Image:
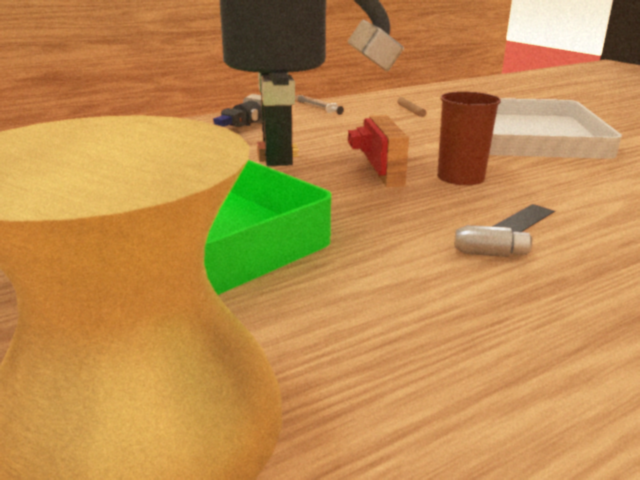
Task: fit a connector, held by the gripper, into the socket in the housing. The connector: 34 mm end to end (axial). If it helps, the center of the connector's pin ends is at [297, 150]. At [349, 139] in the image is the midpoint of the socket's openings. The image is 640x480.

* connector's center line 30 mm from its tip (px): [262, 151]
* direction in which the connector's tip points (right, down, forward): [0.98, -0.06, 0.17]
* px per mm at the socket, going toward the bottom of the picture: 1.1
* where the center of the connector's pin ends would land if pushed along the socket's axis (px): [353, 147]
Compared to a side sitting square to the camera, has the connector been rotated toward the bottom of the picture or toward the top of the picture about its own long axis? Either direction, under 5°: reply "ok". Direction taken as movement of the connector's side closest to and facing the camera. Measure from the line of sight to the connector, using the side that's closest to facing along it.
down
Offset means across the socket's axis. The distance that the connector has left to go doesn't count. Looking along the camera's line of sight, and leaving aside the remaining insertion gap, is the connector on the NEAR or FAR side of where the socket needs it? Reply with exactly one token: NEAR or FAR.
NEAR
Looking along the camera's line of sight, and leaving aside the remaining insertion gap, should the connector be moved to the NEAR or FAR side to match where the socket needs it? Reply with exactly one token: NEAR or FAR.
FAR
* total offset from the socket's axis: 16 mm
